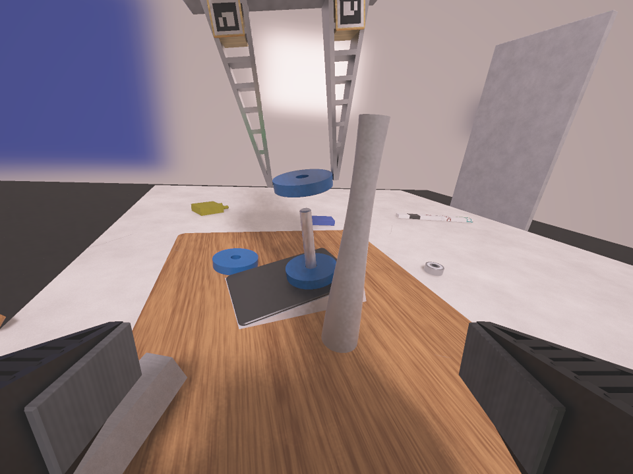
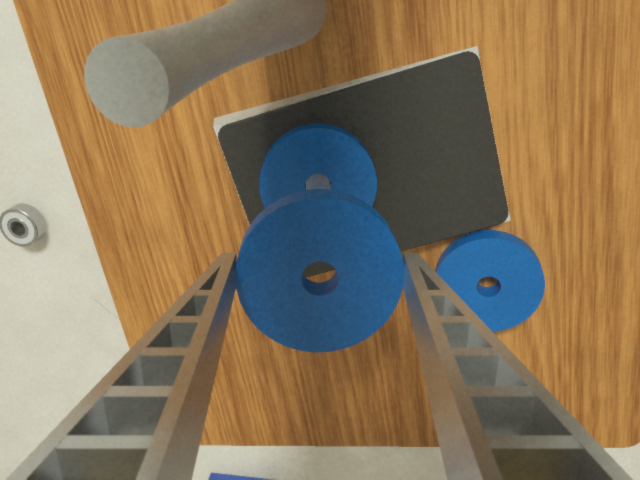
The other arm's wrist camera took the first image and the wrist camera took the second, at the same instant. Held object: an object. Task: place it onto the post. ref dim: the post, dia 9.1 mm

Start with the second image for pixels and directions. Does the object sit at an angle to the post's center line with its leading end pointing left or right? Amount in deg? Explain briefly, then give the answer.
Leading end at (318, 266)
10 mm back along its center line: (320, 281)
If it were straight, that would be at (319, 282)
The difference has a component of 0.9 px right
At about 3.85 px/mm, that's 0.9 / 3.85 = 0.2 mm
Its rear end leans asin(0.2 / 10) = 1° that way, so its leading end points left
Answer: left, 1 degree
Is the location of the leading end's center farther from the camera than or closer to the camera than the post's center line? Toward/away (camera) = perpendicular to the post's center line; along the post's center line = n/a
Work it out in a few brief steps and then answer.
The second image: leading end at (318, 266), post at (320, 238)
The first image: leading end at (303, 187), post at (305, 209)
Let g be the gap along the axis, d the offset away from the second image's camera, and s the offset to the right in the second image
s ≈ -0.6 mm
In the second image it looks 7.7 mm out along the axis: 0.38 g + 0.93 d = 7.7
In the first image it looks 16.3 mm out along the axis: 0.94 g + 0.33 d - 0.04 s = 16.3
Solving: g = 16.8 mm, d = 1.4 mm
Answer: farther
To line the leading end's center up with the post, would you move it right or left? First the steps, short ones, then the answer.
Leading end at (318, 266), post at (320, 238)
Gap along the axis ≈ 16.8 mm
Pushed straight on, it lands at (318, 242)
Its miss has a component of 2.1 px left
Scale that way ≈ 3.34 px/mm
Offset = 2.1 / 3.34 = 0.6 mm
Answer: right
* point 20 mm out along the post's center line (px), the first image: (302, 183)
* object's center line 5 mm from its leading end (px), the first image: (302, 181)
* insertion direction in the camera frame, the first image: [0.09, 0.90, 0.43]
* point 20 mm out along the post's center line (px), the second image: (321, 266)
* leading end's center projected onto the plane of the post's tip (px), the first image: (305, 208)
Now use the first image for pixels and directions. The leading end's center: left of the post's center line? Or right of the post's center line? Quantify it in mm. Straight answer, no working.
right, 0.4 mm
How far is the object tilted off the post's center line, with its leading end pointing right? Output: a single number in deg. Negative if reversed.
1
